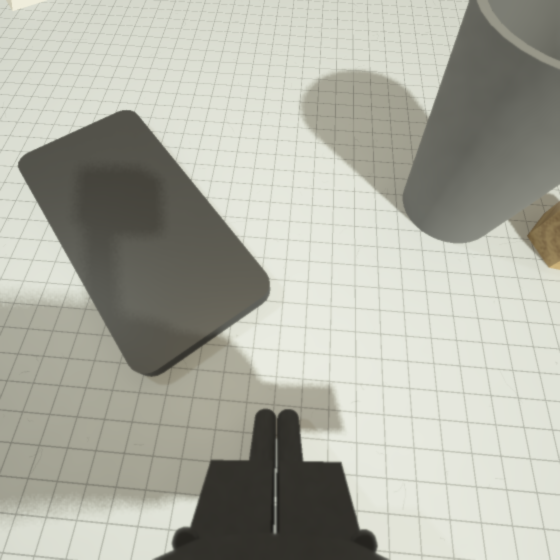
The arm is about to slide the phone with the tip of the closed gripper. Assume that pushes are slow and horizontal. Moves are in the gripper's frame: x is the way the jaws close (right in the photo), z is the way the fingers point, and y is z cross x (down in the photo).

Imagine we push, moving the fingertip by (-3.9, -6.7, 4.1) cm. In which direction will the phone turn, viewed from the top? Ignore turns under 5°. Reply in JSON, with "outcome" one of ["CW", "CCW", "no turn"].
{"outcome": "CCW"}

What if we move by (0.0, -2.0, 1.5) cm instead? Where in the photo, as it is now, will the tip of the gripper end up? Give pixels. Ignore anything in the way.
(277, 365)

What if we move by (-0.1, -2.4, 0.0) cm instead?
(275, 369)

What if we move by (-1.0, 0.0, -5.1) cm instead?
(239, 524)

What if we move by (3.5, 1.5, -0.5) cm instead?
(359, 464)
